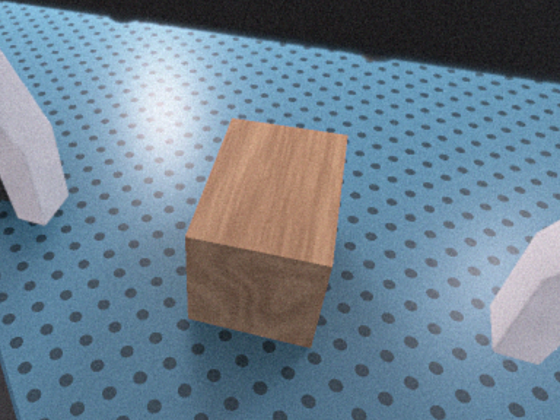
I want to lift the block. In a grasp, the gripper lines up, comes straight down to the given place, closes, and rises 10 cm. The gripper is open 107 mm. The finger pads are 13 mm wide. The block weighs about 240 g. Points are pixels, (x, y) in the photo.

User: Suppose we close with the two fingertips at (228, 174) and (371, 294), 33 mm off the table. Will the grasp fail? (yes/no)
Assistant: yes
